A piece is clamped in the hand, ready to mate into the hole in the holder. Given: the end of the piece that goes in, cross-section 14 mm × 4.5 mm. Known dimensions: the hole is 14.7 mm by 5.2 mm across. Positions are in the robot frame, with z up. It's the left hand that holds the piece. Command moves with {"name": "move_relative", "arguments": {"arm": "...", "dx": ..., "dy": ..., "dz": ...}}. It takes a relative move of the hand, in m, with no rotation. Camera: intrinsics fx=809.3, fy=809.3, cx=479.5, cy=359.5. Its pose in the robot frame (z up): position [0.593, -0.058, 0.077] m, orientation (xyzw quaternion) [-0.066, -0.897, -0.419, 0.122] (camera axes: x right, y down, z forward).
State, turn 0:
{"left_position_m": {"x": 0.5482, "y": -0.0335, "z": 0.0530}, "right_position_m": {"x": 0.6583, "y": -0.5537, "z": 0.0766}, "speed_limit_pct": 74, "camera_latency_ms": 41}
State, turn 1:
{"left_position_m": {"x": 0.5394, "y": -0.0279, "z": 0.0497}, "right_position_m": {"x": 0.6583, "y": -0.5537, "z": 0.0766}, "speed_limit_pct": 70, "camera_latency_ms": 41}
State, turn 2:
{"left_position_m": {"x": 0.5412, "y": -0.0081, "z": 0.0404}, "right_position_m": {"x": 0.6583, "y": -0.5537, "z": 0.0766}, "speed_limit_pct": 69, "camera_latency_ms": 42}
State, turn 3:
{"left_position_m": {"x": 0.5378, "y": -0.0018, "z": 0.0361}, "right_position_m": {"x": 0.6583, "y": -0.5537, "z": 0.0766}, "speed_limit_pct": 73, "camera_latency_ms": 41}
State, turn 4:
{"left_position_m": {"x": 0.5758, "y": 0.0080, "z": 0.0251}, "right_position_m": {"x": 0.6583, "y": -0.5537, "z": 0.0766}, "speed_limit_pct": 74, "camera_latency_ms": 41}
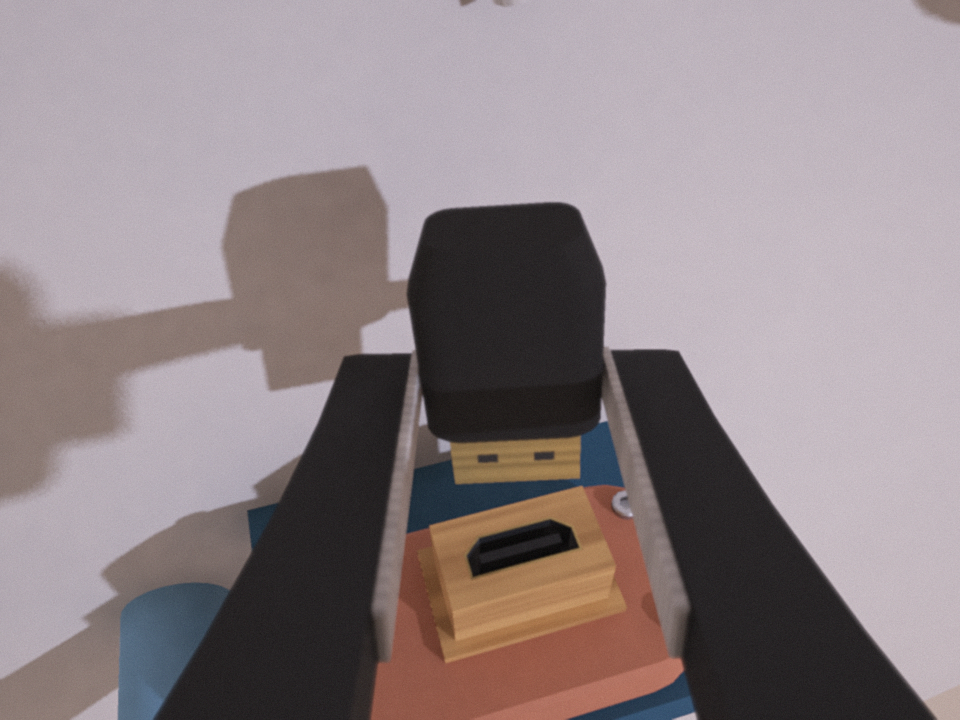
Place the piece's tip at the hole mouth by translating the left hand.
{"name": "move_relative", "arguments": {"arm": "left", "dx": -0.0008, "dy": 0.0189, "dz": 0.0004}}

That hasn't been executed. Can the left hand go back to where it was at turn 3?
{"name": "move_relative", "arguments": {"arm": "left", "dx": -0.0380, "dy": -0.0098, "dz": 0.0110}}

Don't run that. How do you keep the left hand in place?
{"name": "move_relative", "arguments": {"arm": "left", "dx": 0.0000, "dy": 0.0000, "dz": 0.0000}}
